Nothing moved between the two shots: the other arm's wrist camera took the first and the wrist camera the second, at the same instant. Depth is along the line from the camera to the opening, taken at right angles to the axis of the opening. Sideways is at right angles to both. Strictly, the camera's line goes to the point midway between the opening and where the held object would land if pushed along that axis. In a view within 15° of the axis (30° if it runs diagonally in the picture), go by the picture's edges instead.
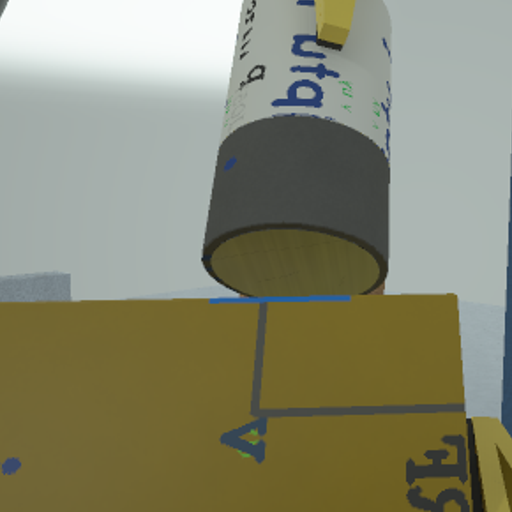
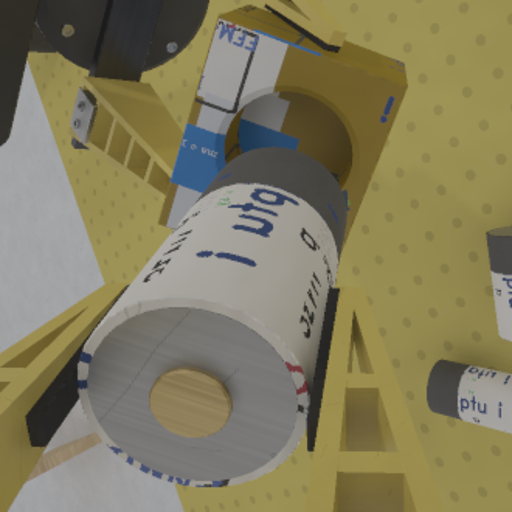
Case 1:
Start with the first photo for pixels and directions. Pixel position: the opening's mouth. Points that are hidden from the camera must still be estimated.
(247, 368)
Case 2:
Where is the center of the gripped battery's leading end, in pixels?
(296, 270)
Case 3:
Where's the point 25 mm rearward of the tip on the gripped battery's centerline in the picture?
(306, 156)
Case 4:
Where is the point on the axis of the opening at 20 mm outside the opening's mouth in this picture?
(257, 259)
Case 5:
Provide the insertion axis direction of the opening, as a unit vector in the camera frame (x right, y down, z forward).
[0.04, 0.87, -0.49]
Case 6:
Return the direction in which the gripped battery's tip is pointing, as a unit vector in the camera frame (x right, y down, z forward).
[0.01, 0.88, -0.47]
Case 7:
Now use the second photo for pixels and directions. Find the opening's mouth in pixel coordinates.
(287, 156)
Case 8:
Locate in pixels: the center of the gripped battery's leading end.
(277, 212)
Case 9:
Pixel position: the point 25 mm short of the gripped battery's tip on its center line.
(253, 266)
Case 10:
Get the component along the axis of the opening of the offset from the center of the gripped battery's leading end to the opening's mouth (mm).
19.3
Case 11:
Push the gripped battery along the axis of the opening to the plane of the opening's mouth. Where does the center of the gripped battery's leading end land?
(290, 182)
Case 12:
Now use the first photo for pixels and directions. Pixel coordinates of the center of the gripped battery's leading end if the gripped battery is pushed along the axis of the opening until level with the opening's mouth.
(290, 373)
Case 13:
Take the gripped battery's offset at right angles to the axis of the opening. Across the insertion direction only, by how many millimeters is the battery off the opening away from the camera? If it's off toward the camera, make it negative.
+1.9 mm
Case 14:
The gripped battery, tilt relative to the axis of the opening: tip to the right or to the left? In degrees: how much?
1 deg left
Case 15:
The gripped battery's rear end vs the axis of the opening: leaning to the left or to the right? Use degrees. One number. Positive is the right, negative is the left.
1
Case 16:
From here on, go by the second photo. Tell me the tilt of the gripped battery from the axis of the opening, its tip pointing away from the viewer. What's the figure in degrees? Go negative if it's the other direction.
-1
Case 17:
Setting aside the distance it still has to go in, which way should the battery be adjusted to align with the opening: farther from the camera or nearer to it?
Nearer
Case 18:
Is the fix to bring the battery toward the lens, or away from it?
Toward the lens, 6.2 mm.
